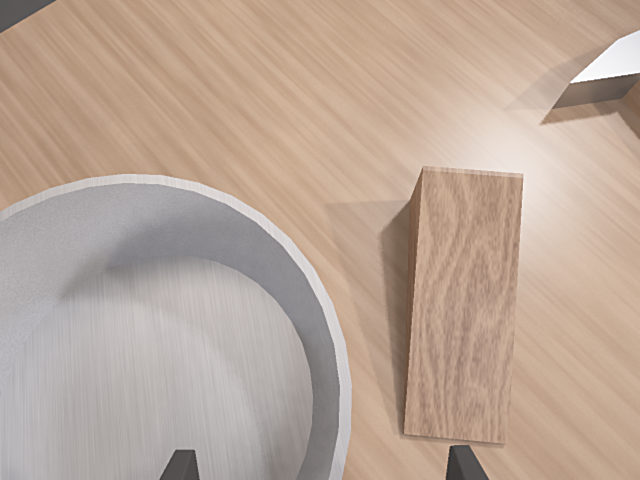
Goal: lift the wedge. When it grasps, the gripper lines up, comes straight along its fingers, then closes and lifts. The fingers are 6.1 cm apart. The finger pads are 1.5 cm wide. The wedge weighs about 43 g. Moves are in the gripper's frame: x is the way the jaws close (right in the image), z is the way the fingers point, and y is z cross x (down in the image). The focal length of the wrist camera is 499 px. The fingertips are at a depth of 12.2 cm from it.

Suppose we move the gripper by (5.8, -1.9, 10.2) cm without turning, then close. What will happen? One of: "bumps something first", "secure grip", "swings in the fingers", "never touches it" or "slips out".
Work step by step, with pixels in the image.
Open fingertips: (386, 227) and (533, 225)
Their height above the table: 1.8 cm
Way in: clear.
The fingers overlap it by 1.4 cm from their tips.
Width at the pads: 4.1 cm
Once gripped, the pads press on it about 5° from head-on.
Weight: about 43 g
Center of mass: (459, 272)
The pads can hold that.
Answer: secure grip
